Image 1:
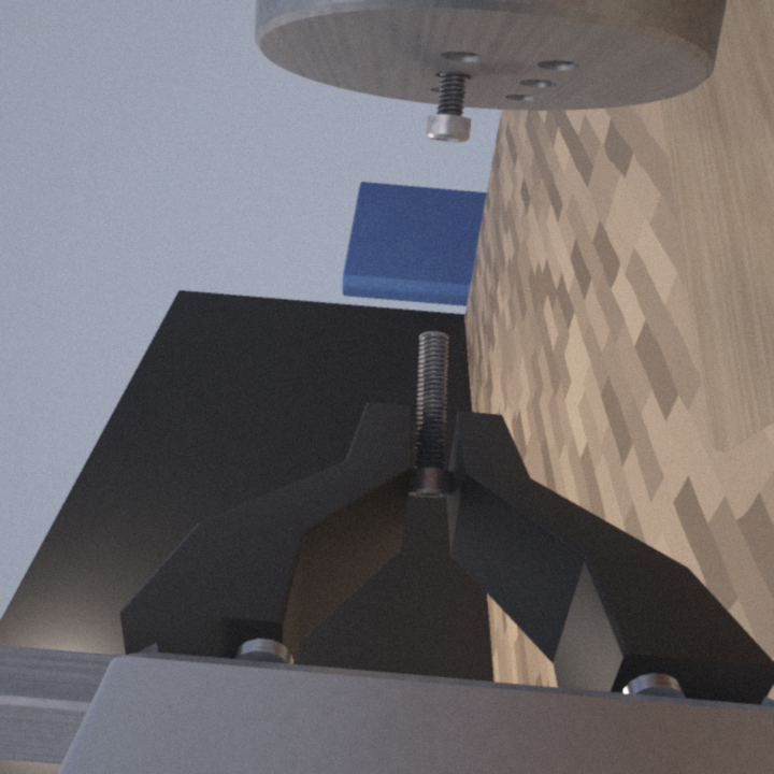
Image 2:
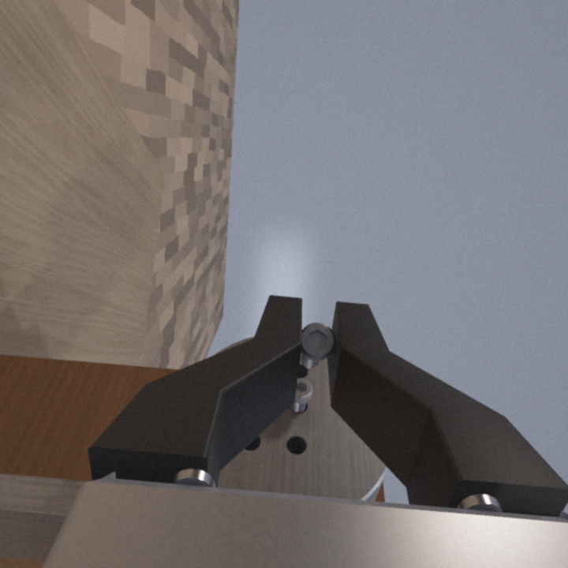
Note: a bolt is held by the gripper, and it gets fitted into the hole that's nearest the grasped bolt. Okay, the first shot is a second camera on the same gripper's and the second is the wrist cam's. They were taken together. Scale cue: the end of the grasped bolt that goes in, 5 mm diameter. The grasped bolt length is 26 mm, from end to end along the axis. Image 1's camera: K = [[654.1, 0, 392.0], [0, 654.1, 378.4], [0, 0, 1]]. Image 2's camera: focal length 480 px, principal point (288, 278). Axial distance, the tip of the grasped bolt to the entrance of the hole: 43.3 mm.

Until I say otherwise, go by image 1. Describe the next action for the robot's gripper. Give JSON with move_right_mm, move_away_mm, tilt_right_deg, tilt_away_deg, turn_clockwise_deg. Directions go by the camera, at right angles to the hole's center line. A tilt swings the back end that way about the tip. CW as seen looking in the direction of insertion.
{"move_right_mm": 0.0, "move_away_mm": 0.1, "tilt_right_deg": -4, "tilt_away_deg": 31, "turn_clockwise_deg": 0}
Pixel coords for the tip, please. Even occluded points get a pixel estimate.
(434, 336)
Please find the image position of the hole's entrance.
(462, 56)
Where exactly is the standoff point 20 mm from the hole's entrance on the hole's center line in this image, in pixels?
(448, 192)
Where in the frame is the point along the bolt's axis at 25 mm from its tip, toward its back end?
(429, 485)
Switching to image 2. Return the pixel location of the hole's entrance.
(296, 445)
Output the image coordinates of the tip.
(310, 359)
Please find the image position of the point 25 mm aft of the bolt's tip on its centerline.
(316, 341)
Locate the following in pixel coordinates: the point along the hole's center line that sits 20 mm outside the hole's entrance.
(302, 409)
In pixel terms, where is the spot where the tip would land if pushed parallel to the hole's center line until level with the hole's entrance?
(296, 445)
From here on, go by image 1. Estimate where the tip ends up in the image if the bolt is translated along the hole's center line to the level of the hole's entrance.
(462, 56)
